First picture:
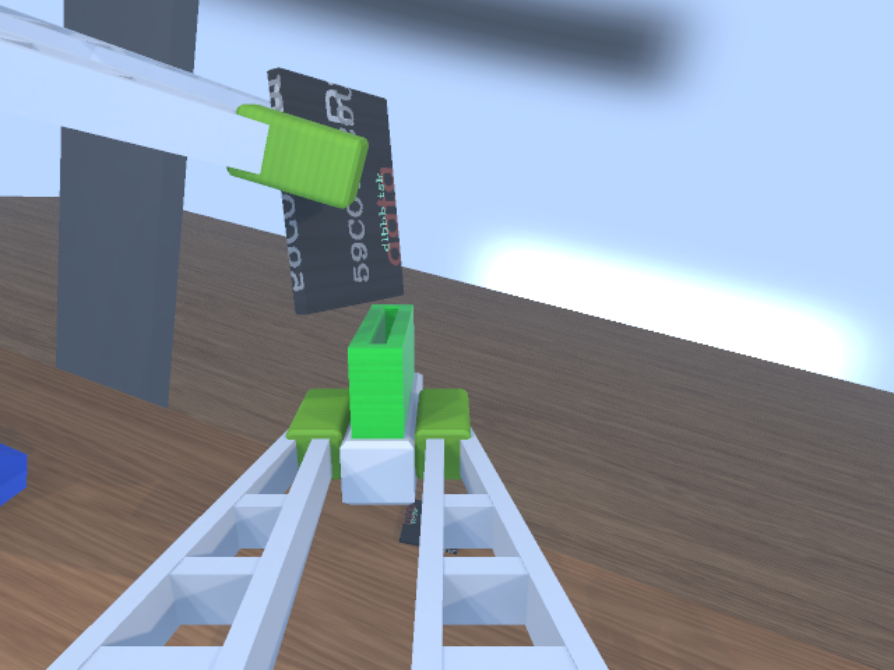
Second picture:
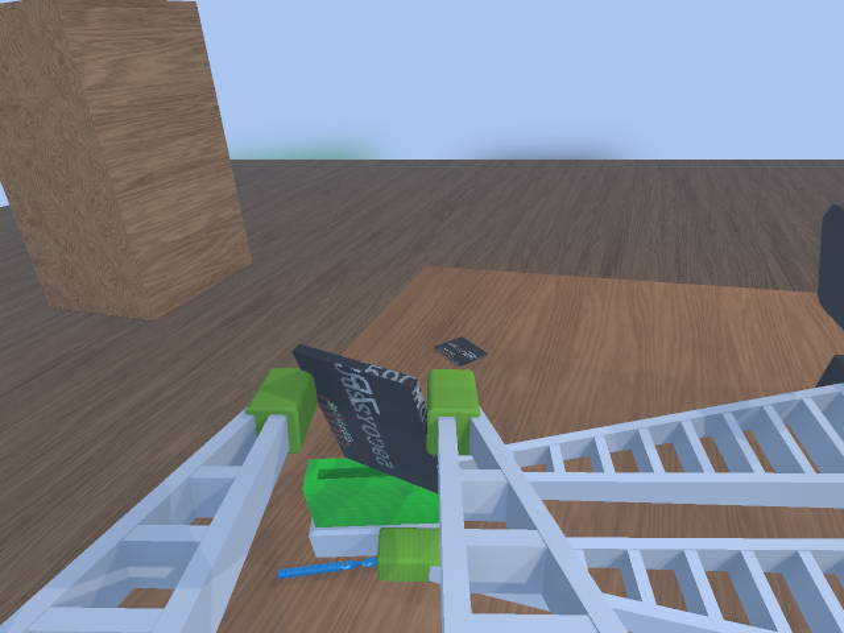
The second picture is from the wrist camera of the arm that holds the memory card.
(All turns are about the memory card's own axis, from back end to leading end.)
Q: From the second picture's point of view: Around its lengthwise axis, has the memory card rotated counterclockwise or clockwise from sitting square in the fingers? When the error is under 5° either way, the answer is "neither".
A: clockwise
